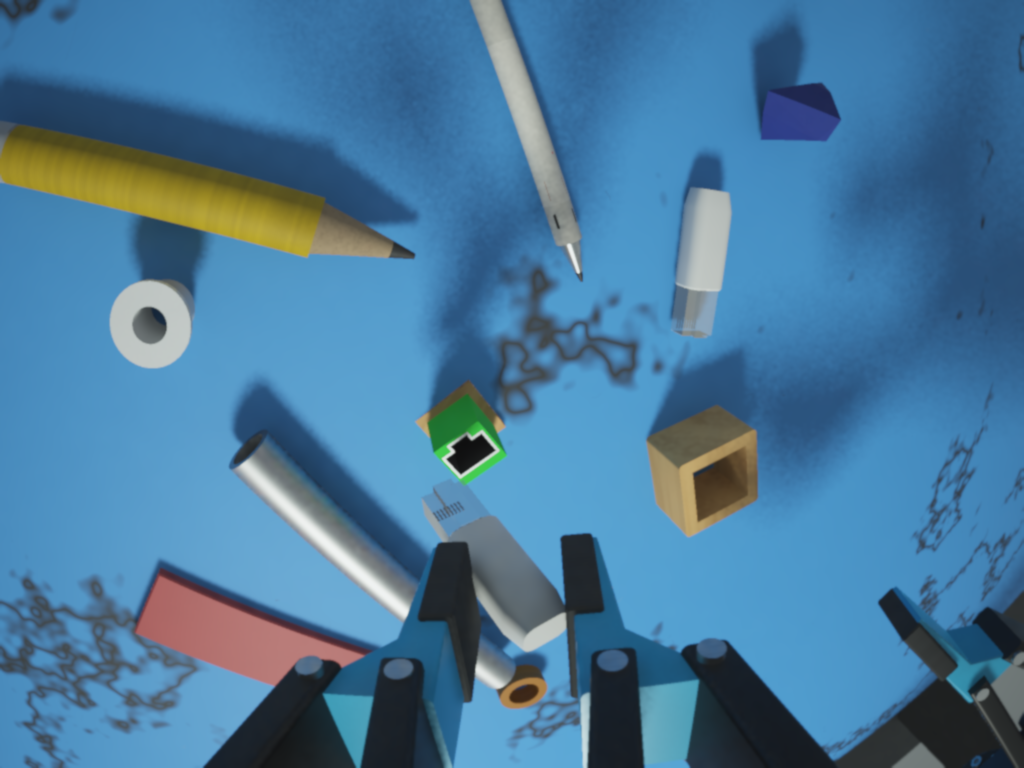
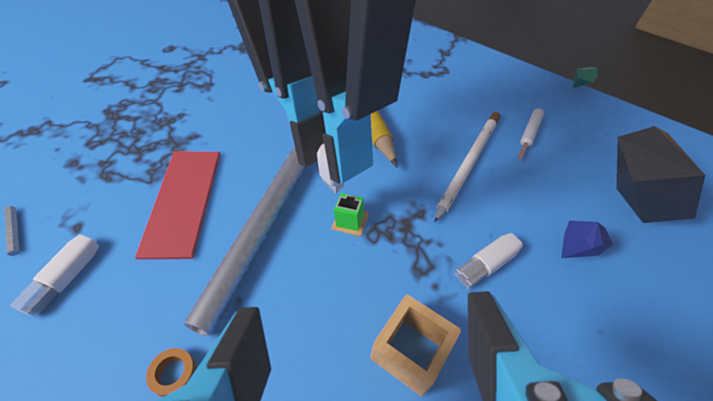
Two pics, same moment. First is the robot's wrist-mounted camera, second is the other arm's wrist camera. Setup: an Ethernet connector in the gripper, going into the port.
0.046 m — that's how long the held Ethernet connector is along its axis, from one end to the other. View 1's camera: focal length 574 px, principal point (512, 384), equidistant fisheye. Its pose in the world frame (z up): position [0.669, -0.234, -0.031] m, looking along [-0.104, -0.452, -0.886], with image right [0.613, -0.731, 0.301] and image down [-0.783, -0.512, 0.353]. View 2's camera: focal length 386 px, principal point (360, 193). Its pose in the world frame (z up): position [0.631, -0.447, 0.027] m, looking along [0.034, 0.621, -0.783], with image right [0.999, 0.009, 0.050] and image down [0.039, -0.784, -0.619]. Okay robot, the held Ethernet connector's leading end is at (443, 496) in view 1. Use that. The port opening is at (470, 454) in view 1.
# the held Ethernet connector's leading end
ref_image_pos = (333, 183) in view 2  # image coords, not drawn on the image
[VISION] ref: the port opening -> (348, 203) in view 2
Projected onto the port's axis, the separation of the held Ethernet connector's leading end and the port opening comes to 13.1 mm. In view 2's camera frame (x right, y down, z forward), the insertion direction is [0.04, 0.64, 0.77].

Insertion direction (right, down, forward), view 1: [-0.23, -0.41, 0.88]
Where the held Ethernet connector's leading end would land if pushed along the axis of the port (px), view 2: (334, 197)
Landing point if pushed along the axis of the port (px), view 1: (437, 468)
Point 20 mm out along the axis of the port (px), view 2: (346, 182)
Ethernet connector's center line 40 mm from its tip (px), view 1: (531, 613)
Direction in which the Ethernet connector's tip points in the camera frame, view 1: [-0.53, -0.49, 0.69]
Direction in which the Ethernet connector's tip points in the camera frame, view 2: [-0.06, 0.33, 0.94]

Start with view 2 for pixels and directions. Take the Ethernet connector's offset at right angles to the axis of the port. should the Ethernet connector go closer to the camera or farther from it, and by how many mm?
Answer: closer to the camera, 6 mm

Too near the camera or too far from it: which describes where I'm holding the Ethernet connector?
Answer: Too far from it.

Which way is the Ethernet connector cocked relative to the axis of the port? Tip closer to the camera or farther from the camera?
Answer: Farther
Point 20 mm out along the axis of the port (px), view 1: (485, 497)

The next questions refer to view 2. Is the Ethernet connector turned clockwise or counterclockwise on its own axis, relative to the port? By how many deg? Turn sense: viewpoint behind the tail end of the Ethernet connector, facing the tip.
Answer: Clockwise, 28.7°

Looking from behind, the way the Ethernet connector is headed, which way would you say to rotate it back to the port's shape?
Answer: Counterclockwise.

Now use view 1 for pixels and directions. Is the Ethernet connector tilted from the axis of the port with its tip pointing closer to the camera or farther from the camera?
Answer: Closer

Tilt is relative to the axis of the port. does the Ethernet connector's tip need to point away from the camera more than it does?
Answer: yes
